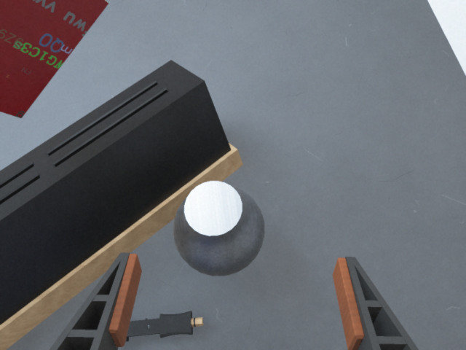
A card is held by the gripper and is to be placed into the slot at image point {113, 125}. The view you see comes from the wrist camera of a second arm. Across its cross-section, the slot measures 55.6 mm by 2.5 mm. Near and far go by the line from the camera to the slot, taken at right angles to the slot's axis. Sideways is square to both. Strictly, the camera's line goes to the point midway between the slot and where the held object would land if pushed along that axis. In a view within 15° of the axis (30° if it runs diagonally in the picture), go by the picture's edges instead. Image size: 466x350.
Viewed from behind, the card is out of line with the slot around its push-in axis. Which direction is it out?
Clockwise

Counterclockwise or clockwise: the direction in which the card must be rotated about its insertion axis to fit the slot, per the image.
counterclockwise

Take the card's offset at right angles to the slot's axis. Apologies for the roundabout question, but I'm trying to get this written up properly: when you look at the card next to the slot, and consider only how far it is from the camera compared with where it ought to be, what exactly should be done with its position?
Move it closer to the camera

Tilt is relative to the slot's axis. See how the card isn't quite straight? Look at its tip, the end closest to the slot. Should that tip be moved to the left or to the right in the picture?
Left

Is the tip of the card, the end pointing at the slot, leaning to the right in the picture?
Yes

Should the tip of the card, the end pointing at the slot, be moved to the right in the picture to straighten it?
No

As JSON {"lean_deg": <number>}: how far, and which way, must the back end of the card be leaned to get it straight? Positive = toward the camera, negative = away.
{"lean_deg": -15.3}

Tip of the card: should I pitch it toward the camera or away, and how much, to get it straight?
Toward, 15.3°

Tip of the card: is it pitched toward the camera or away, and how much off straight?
Away, 15.3°

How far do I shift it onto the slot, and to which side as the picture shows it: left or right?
2.1 mm to the right

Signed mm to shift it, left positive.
-2.1 mm

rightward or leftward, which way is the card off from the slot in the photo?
leftward
